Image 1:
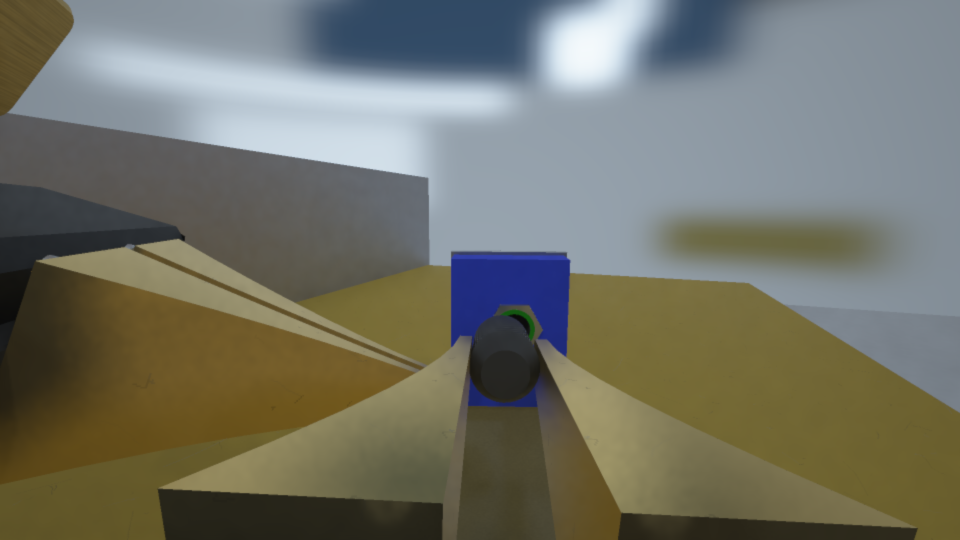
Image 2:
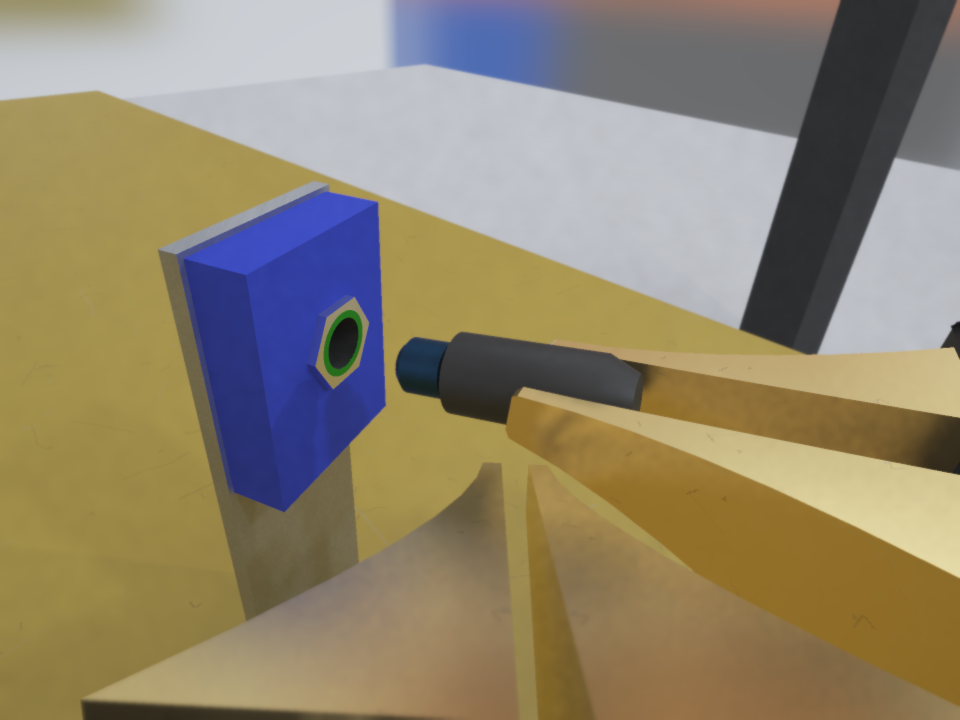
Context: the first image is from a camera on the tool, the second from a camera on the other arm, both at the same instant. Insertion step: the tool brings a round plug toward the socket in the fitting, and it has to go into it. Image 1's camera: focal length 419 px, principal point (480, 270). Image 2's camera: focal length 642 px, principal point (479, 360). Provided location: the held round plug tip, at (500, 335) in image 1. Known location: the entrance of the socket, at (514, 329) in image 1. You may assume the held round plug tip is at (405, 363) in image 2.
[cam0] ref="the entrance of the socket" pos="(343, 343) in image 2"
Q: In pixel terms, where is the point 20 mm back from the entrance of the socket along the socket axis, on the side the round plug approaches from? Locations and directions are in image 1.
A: (517, 344)
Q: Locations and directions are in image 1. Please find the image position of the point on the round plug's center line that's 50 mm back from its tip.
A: (504, 369)
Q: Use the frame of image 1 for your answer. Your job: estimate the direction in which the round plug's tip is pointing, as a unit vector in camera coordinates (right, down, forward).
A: [0.02, -0.03, 1.00]
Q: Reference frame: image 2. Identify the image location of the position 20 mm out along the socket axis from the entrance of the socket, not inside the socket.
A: (410, 362)
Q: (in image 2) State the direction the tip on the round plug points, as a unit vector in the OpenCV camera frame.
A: [-0.92, -0.15, 0.37]
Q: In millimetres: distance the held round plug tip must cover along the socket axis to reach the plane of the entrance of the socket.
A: 22.2 mm
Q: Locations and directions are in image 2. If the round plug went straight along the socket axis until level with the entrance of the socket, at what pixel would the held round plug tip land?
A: (327, 341)
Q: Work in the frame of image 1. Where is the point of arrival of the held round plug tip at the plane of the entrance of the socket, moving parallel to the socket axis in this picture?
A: (499, 319)
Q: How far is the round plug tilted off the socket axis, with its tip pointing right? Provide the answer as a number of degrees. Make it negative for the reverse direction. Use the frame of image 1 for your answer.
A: -1.1
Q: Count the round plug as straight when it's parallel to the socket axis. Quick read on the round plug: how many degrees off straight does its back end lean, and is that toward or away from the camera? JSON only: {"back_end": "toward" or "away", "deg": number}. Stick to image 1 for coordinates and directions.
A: {"back_end": "toward", "deg": 6.8}
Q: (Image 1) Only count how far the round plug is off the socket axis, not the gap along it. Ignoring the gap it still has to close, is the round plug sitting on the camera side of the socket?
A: Yes
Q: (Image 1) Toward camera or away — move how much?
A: 5.2 mm away from the camera.
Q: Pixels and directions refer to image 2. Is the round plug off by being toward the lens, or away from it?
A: Toward the lens, 8.0 mm.
